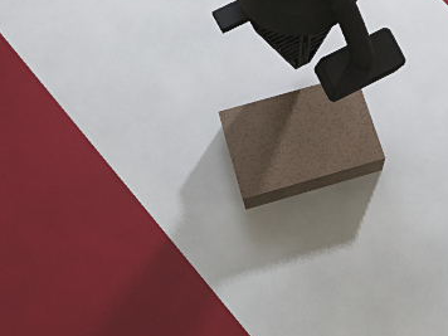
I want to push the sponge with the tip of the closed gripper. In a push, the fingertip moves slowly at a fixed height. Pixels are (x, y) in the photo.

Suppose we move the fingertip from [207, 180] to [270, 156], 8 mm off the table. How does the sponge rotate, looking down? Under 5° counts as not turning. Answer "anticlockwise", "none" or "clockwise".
none
